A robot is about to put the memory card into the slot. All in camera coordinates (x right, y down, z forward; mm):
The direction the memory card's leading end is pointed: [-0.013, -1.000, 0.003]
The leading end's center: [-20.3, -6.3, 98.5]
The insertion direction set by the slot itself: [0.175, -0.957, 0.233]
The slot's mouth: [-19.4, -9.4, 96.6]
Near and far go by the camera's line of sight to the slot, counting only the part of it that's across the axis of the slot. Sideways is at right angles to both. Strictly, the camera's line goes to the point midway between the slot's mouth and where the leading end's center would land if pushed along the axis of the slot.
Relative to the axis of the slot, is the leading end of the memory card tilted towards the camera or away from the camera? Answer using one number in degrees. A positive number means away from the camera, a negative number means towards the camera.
-11
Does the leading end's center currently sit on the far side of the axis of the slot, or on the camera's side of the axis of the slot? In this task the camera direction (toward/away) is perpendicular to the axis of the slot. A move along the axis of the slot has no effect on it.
far side
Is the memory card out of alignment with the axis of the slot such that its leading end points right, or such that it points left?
left
